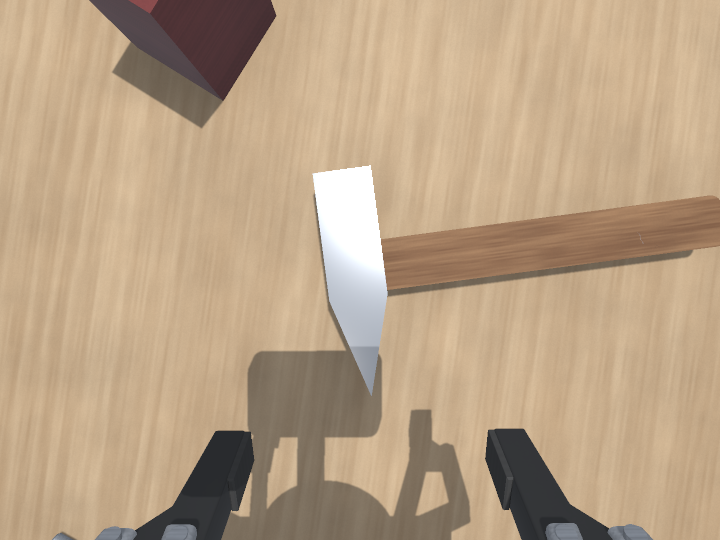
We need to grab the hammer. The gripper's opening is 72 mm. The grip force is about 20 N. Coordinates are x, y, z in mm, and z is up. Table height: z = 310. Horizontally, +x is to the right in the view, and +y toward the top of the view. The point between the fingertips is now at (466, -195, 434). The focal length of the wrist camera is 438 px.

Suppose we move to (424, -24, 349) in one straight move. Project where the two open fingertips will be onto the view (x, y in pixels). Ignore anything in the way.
(212, 40) and (354, 36)

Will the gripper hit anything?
Yes.

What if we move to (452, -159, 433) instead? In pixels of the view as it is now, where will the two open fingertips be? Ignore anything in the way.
(206, 327) and (437, 324)

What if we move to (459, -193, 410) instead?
(249, 414) and (447, 412)

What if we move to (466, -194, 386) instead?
(282, 397) and (455, 395)

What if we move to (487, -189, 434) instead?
(318, 425) and (553, 424)
